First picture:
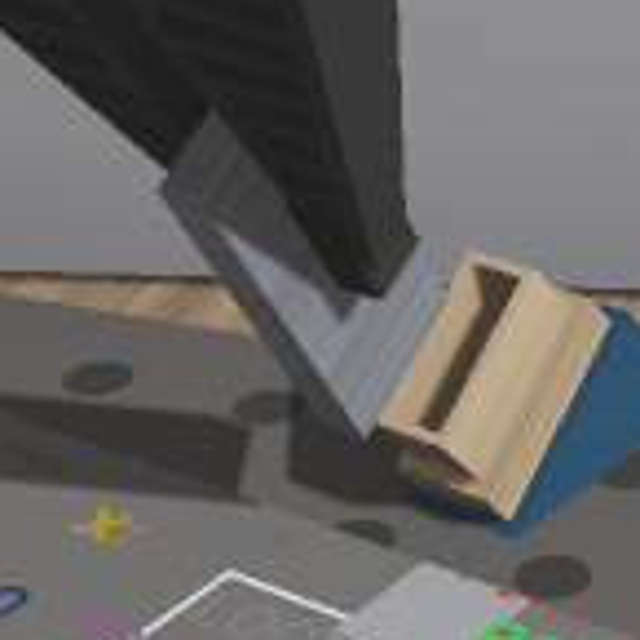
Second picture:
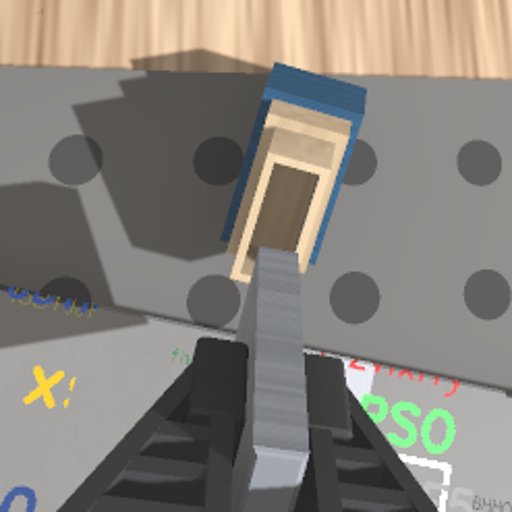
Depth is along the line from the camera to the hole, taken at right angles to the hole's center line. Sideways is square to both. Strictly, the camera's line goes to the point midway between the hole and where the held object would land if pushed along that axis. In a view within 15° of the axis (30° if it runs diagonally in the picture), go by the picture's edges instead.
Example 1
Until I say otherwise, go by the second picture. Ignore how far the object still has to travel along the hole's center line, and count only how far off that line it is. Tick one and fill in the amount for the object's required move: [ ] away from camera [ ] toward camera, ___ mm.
Toward camera, 7.8 mm
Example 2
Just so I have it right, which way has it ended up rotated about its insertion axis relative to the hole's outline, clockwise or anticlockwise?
Anticlockwise
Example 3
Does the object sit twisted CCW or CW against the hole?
It sits twisted 2° CCW.
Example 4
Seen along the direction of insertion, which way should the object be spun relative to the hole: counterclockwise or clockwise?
It should be spun clockwise.
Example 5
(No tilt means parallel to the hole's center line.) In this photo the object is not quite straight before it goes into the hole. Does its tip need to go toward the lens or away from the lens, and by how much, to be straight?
Toward the lens, 7°
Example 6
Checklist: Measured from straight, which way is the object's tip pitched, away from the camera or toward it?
The tip is pitched 7° away from the camera.
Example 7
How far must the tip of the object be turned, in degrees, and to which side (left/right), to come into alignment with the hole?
6 degrees, right
